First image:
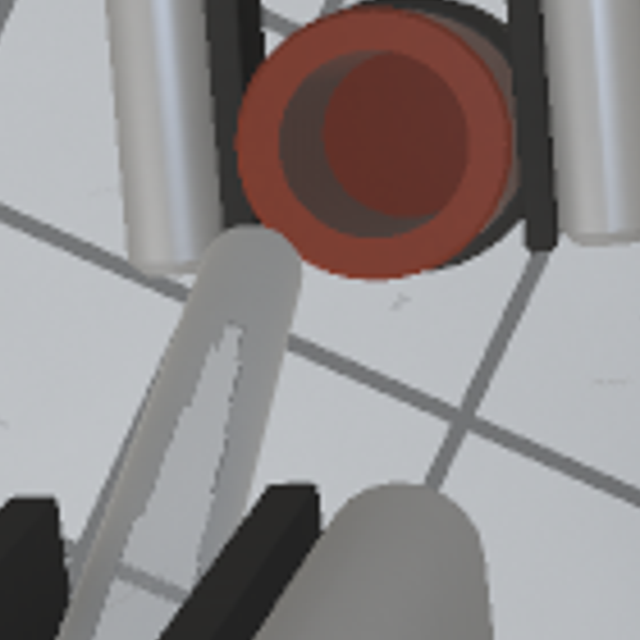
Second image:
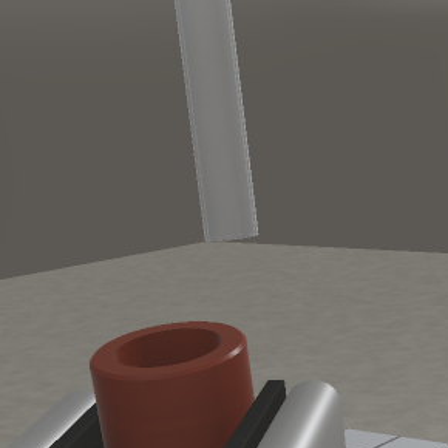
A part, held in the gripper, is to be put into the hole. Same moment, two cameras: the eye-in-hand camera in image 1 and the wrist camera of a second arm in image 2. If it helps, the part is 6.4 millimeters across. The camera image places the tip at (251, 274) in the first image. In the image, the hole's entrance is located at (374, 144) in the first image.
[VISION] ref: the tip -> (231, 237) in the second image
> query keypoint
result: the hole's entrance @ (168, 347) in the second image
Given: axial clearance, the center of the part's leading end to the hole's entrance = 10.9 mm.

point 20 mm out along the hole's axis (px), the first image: (346, 152)
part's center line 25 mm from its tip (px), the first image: (219, 376)
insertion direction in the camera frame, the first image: [-0.07, -0.04, 1.00]
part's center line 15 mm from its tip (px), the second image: (216, 112)
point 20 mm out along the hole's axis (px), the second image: (141, 182)
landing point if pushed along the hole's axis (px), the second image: (243, 321)
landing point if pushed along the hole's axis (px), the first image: (271, 264)
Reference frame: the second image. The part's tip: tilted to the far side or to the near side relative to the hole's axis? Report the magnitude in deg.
near side, 9.8°
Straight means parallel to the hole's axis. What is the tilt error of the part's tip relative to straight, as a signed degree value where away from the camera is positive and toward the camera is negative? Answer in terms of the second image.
-9.8°
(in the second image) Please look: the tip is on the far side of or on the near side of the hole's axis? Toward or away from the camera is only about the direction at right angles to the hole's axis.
far side
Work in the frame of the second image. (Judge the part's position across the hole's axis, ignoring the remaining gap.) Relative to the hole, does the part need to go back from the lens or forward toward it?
Forward toward the lens, 4.9 mm.
